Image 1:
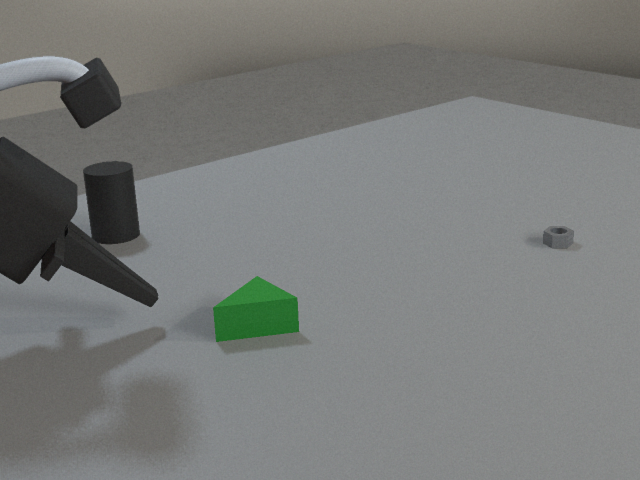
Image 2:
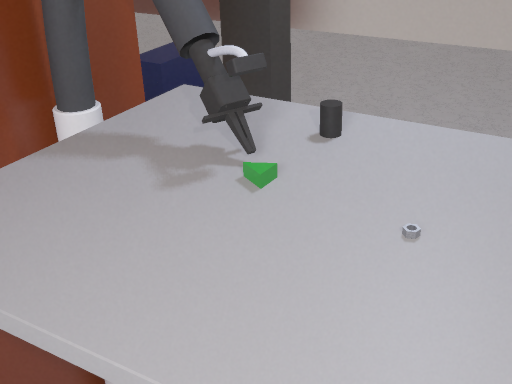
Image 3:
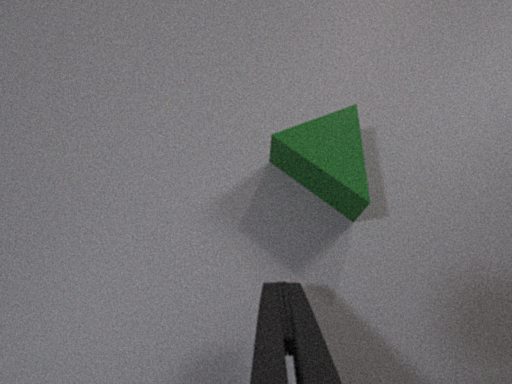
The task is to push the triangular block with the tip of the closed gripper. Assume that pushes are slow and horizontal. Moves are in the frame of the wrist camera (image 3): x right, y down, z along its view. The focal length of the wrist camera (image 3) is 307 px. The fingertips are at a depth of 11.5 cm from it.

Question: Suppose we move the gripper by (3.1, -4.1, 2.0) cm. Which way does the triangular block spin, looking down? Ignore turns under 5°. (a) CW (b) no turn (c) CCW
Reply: c
